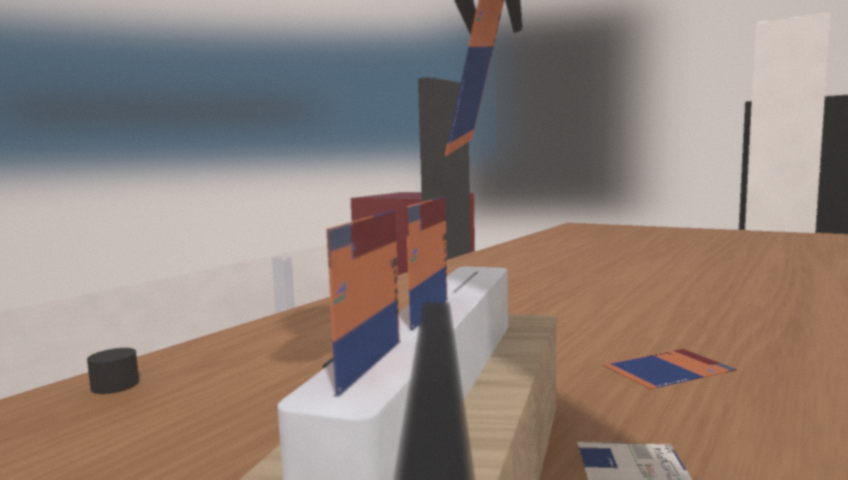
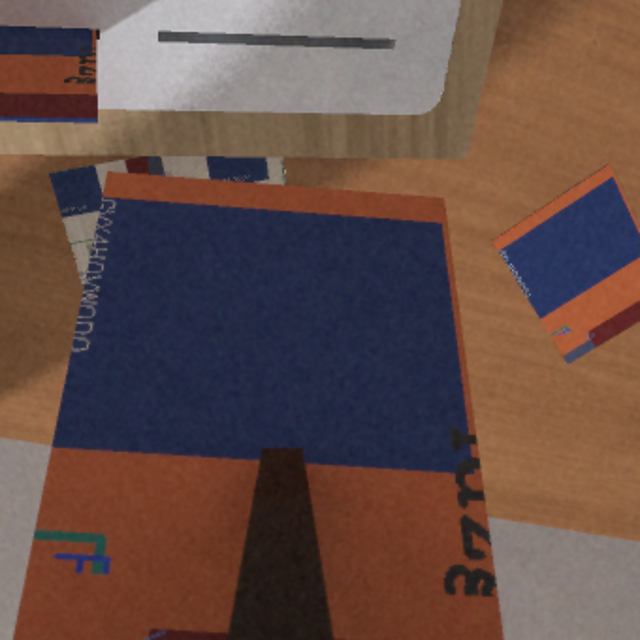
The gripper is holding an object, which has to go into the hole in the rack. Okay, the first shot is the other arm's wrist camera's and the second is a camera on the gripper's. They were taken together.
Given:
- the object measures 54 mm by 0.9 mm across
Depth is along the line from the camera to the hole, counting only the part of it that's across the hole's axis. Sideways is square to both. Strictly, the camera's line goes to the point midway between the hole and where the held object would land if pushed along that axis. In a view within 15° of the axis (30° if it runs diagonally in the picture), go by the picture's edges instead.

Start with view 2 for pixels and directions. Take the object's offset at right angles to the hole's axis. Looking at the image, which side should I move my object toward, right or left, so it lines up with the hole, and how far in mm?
Right, 12.0 mm
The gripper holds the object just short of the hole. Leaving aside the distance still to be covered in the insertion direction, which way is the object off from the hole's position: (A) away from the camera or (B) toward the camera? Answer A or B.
B
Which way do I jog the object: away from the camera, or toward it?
away
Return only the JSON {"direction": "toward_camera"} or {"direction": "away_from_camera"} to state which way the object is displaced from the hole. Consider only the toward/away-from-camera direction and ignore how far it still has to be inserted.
{"direction": "toward_camera"}
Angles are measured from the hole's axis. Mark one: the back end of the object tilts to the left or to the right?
left
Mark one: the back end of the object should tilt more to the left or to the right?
right
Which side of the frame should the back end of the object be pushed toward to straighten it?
Right
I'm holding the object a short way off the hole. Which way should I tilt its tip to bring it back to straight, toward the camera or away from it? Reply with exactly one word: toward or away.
away
